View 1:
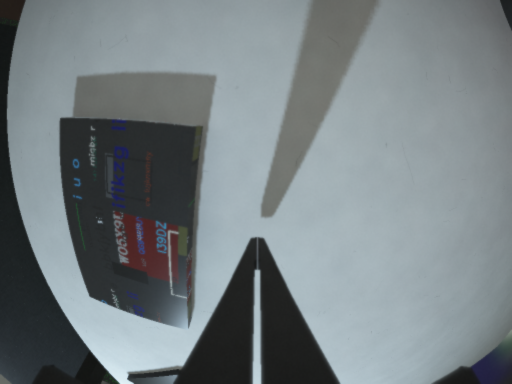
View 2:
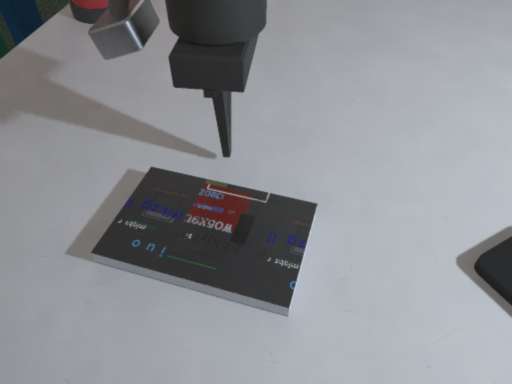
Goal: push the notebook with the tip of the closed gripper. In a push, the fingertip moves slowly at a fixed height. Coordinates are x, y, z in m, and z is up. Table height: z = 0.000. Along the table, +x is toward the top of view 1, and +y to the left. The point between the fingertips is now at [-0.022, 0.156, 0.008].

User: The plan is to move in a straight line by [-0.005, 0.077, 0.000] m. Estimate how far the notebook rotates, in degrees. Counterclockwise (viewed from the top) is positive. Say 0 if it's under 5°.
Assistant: 0
